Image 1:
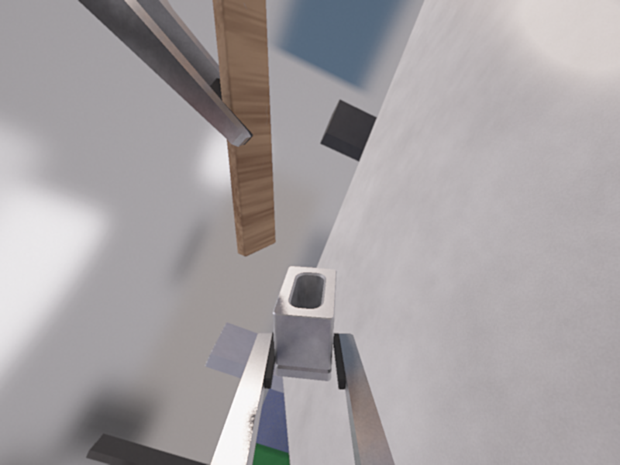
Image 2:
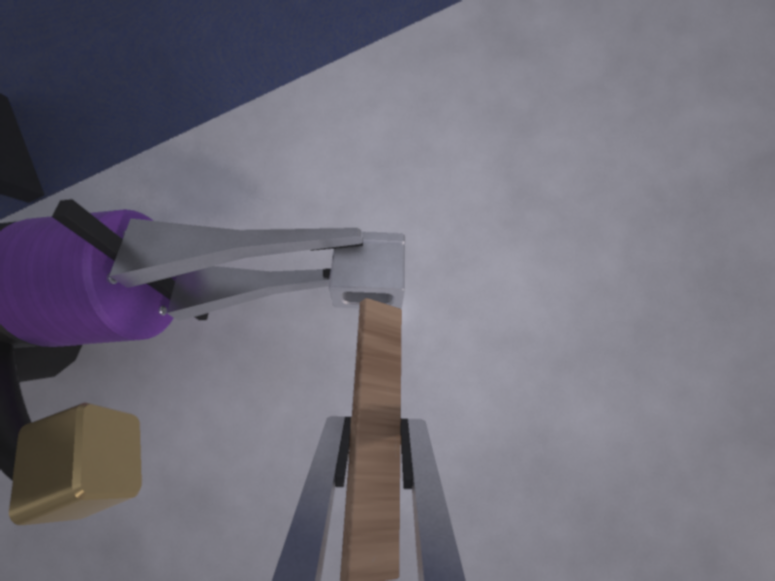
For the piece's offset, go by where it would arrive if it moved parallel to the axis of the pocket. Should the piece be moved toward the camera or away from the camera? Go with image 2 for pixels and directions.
away from the camera
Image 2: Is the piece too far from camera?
No
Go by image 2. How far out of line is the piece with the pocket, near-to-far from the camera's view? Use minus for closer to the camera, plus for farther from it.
-21 mm
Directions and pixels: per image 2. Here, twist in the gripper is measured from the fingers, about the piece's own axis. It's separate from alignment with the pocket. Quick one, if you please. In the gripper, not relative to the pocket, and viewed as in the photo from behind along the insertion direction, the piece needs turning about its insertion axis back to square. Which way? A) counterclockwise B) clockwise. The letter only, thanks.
A
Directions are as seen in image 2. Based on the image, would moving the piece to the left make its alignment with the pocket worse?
No
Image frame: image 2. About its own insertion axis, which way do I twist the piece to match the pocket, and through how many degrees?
Counterclockwise, through 31 degrees.
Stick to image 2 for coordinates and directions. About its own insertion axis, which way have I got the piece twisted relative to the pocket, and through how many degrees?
Clockwise, through 31 degrees.
